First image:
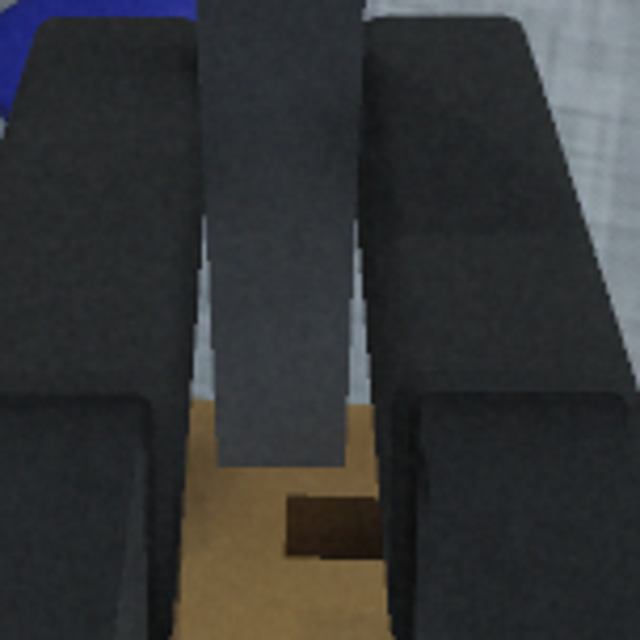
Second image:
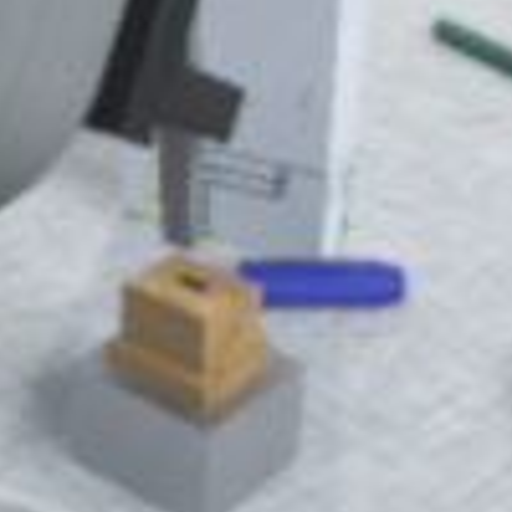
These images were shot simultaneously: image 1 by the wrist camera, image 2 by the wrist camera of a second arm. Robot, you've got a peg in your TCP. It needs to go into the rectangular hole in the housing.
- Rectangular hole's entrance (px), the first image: [350, 528]
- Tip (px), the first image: [281, 439]
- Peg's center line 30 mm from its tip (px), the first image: [280, 128]
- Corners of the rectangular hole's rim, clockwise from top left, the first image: [285, 495], [414, 499], [416, 561], [285, 557]
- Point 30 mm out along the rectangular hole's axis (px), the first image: [391, 241]
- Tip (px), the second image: [181, 243]
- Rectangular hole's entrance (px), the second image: [191, 283]
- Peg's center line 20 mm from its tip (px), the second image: [180, 145]
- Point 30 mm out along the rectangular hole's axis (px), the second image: [195, 138]
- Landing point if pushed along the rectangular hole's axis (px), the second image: [180, 271]
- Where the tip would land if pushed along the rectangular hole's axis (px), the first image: [276, 489]
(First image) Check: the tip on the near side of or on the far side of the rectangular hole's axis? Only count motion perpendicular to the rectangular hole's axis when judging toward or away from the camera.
Far side
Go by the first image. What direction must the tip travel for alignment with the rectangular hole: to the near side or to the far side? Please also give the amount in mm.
Near side, 1.8 mm
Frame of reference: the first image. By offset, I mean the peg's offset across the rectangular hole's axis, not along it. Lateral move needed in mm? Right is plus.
4.6 mm
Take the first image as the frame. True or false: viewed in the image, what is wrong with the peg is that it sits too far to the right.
False
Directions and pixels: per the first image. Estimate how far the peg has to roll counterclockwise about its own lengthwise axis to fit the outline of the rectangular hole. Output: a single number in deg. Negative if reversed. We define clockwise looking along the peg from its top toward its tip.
-1
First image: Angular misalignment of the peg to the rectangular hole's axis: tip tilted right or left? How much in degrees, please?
Right, 2°
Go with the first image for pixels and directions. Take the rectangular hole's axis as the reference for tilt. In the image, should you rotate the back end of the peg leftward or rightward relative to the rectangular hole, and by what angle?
Rightward, 2°
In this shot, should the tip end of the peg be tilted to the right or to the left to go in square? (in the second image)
It should be tilted to the left.
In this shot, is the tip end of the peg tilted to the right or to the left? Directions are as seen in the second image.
It's tilted to the right.
